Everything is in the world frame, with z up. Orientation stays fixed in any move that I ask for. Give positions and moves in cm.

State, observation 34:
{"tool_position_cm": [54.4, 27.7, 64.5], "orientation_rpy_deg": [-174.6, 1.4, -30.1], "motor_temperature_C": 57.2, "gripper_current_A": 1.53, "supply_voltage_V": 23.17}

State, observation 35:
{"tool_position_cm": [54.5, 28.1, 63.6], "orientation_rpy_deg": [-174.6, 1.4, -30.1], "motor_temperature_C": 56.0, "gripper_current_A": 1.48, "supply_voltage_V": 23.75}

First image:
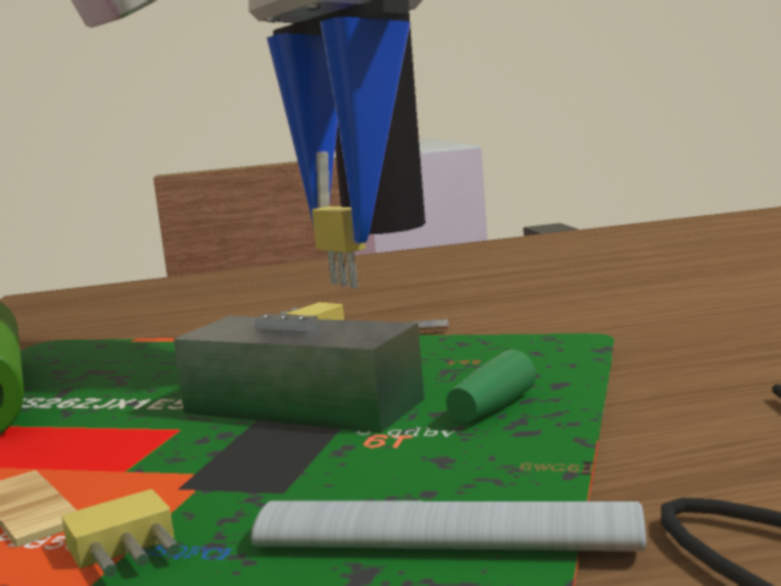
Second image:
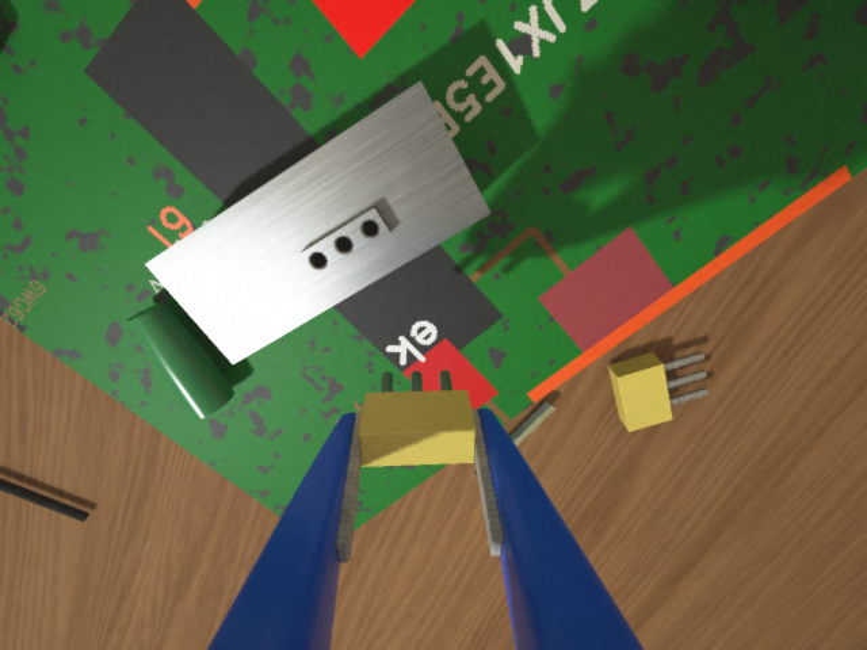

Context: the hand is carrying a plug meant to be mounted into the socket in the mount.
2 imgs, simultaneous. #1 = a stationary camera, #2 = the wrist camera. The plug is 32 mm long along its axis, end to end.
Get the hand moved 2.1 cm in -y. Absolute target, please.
[54.5, 26.0, 63.6]
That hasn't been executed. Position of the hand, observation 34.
[54.4, 27.7, 64.5]
